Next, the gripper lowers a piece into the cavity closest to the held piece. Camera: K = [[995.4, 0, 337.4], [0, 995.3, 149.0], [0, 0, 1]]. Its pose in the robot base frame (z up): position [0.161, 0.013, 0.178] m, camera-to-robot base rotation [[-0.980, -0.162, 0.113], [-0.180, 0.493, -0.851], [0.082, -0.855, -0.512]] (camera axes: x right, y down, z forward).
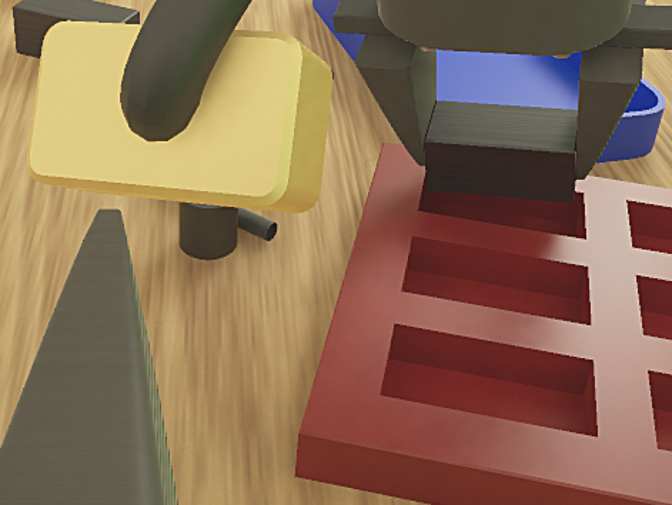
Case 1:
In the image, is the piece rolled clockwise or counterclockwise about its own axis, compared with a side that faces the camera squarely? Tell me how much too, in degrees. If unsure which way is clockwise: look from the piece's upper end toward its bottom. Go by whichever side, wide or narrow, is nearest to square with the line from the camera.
8° clockwise
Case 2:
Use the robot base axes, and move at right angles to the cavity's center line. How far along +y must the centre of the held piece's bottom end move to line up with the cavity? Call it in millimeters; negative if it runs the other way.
6.3
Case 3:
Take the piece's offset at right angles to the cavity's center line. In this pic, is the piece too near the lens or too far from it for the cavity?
Too far
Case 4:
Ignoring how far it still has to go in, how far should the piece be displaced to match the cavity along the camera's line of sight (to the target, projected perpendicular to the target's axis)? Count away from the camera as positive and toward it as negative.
-6.2 mm
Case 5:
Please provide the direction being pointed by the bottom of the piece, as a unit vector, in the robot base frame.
[-0.16, -0.19, -0.97]
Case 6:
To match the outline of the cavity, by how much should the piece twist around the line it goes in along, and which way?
Anticlockwise, 4°.
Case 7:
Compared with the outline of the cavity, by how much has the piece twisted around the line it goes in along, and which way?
Clockwise, 4°.
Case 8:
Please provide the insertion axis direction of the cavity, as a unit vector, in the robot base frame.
[0.00, 0.00, -1.00]
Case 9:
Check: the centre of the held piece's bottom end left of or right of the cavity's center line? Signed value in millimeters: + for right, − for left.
-1.5
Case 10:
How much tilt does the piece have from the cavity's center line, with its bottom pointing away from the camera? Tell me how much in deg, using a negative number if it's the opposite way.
12
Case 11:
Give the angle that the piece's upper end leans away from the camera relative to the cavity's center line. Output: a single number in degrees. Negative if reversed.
-12
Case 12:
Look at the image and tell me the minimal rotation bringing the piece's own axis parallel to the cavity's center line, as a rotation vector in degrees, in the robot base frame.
[11, -9, 0]
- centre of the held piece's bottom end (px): (503, 176)
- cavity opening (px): (502, 201)
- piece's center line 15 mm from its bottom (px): (502, 138)
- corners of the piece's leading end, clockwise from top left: (440, 151), (576, 162), (571, 203), (429, 190)
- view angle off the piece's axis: 48°
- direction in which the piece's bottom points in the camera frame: [0.11, 0.76, 0.64]
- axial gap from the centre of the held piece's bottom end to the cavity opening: 5.1 mm
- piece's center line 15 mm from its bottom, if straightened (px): (511, 133)
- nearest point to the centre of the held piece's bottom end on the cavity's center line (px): (505, 187)
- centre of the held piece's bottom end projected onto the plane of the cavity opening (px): (500, 190)
